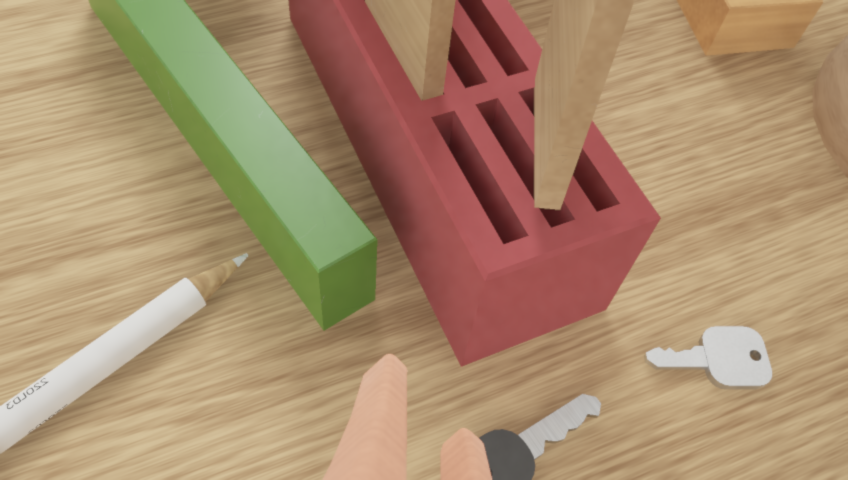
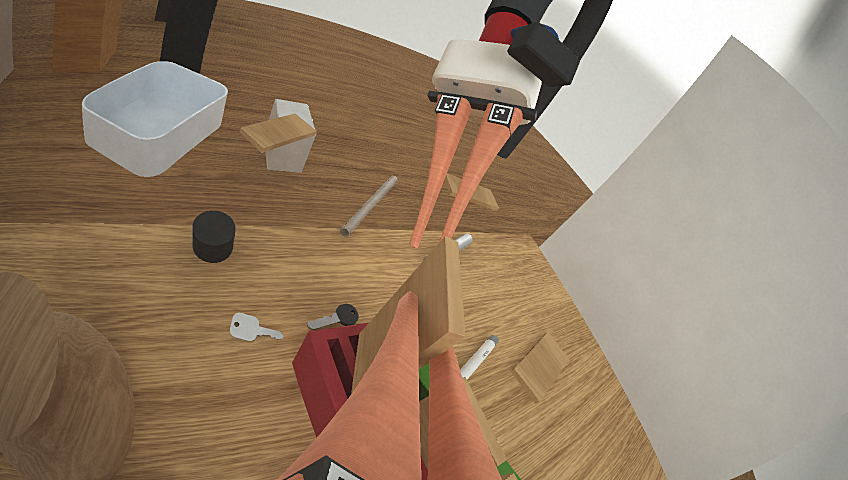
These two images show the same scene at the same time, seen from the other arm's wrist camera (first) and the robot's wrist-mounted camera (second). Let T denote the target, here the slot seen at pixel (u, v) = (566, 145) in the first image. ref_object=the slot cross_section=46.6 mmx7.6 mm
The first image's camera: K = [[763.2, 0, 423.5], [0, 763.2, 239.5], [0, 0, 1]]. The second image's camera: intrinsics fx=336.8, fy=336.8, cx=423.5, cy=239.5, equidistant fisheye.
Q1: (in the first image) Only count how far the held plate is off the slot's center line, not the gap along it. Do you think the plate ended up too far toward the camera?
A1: Yes
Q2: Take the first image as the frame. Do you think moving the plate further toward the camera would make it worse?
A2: Yes
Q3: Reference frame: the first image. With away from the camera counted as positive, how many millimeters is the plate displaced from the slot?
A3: -5 mm
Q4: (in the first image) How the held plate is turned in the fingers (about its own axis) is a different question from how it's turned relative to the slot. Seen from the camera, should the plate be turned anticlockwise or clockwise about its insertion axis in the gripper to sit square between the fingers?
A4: Clockwise
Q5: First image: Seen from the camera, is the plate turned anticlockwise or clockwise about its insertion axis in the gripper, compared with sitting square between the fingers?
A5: Anticlockwise
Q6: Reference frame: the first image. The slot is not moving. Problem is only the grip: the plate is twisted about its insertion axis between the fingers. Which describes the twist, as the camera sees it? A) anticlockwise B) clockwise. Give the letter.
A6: A
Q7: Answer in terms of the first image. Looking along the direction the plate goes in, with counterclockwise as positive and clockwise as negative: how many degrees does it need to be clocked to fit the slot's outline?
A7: 28.5°
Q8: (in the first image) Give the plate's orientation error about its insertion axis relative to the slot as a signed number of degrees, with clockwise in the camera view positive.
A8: 28.5°
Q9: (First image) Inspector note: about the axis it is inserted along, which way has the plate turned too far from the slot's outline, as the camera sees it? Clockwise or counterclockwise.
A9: clockwise
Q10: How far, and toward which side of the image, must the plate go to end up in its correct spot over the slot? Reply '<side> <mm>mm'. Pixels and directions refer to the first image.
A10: right 6mm
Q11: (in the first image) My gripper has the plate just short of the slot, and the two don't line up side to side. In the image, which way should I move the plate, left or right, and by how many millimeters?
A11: Right, 6 mm
